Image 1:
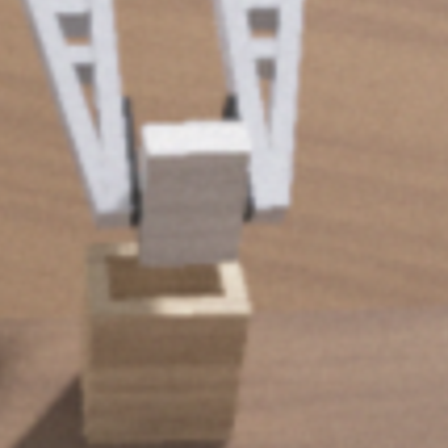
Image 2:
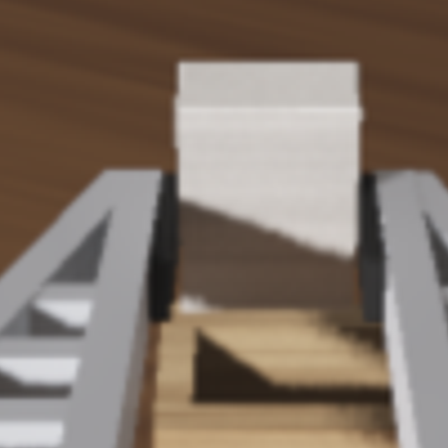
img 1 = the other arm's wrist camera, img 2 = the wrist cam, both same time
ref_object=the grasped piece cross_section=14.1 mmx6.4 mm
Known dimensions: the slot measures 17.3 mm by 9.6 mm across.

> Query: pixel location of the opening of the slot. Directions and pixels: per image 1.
[164, 276]
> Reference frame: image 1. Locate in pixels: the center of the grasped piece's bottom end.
[185, 250]
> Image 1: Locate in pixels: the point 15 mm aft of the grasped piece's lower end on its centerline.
[193, 170]
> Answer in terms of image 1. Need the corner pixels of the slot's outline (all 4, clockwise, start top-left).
[105, 256], [217, 253], [227, 297], [110, 300]
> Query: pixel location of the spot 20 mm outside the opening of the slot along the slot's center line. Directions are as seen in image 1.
[173, 173]
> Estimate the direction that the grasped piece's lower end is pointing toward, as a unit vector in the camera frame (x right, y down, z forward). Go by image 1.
[0.01, 0.80, 0.60]
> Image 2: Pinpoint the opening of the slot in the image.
[295, 365]
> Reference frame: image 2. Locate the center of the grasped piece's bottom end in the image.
[267, 287]
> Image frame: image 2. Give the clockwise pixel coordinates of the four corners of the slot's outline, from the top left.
[195, 326], [394, 327], [399, 405], [190, 404]
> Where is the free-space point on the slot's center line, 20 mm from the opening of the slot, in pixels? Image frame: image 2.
[298, 178]
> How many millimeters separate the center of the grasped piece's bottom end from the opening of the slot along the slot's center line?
7.0 mm
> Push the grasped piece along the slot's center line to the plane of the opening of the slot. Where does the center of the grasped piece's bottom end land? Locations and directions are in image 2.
[267, 349]
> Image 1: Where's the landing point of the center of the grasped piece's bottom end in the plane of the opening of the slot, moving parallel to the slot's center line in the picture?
[182, 285]
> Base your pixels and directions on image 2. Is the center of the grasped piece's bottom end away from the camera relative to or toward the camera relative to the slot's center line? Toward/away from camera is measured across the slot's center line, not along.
Away
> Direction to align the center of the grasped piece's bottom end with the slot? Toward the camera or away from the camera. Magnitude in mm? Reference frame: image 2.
1.9 mm toward
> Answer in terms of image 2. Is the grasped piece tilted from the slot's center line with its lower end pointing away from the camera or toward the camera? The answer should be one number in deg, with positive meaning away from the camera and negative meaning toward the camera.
0
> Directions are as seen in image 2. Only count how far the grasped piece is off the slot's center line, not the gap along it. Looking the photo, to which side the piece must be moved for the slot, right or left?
Right
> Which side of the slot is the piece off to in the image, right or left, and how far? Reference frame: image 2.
Left, 2.4 mm
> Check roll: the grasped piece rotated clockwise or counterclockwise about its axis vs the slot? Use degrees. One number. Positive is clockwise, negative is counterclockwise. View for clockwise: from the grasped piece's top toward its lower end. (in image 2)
0
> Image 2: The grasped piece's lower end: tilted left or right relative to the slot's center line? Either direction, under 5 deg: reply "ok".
ok
